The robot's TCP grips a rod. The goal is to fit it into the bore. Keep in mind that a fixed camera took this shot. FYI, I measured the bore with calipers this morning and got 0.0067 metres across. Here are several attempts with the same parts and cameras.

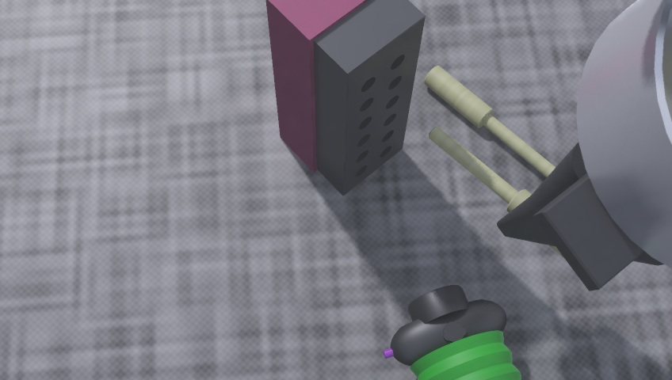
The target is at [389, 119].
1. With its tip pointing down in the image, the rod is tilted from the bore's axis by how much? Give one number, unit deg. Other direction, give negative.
4

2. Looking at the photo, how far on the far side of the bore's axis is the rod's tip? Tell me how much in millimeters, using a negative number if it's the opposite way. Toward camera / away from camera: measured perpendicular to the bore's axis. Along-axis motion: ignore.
-2.2
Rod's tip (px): [432, 131]
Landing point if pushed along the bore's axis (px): [403, 103]

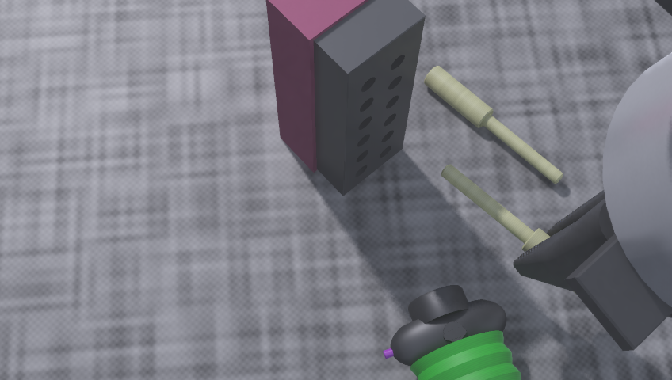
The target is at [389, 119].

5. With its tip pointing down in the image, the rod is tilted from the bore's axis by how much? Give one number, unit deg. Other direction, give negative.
5

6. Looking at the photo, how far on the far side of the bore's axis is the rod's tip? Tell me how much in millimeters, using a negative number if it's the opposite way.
1.9
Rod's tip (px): [444, 169]
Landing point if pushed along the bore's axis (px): [393, 118]

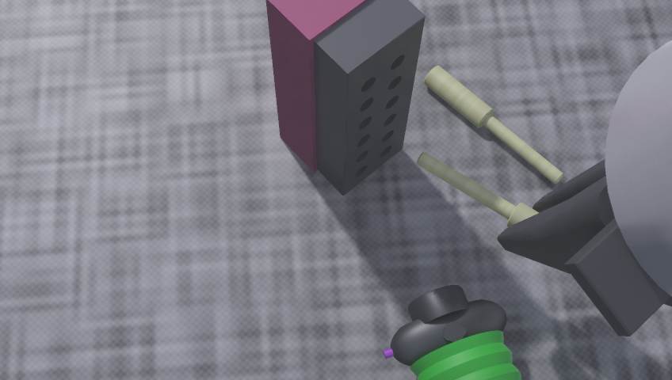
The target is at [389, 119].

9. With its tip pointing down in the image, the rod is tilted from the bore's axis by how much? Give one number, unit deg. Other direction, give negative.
13

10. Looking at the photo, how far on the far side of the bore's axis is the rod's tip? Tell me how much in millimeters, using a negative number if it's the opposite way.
-0.8
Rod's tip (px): [420, 157]
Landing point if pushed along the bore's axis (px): [385, 123]

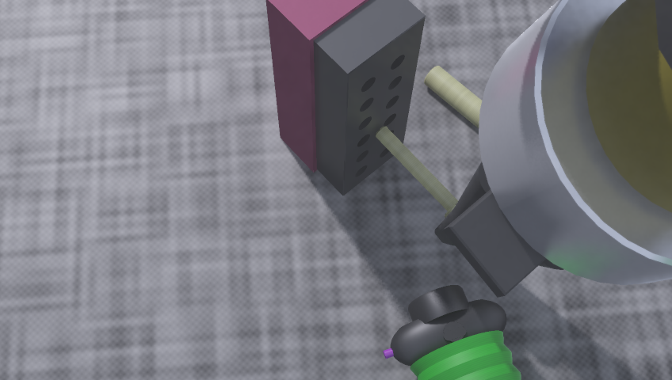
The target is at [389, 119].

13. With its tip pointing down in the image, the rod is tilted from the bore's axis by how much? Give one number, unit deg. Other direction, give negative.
-1

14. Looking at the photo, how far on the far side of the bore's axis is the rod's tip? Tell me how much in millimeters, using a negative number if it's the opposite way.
-1.2
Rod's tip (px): [379, 130]
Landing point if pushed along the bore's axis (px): [378, 129]
